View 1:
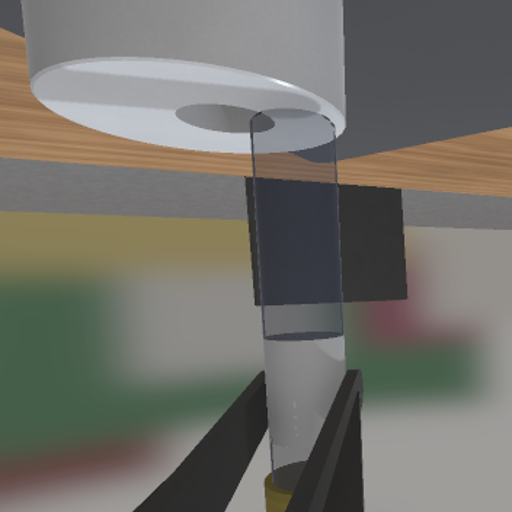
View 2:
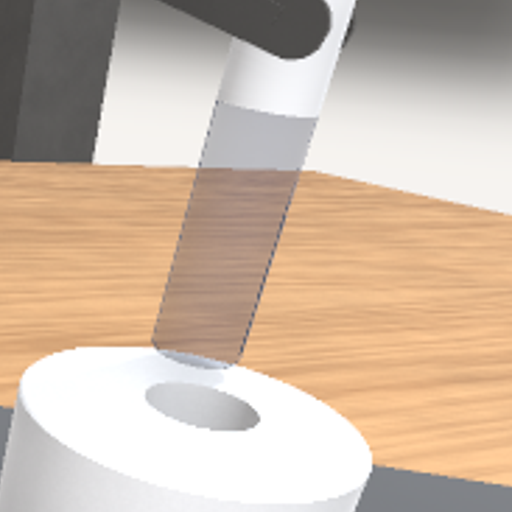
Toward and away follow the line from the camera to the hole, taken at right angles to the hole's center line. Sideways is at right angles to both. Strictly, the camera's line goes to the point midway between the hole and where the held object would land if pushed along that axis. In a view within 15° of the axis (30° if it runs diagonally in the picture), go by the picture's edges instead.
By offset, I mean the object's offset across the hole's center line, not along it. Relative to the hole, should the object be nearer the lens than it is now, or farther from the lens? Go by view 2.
Nearer

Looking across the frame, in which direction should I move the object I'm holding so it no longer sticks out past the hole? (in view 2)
To the right.

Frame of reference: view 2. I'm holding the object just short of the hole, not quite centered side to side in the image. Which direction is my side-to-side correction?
Rightward.
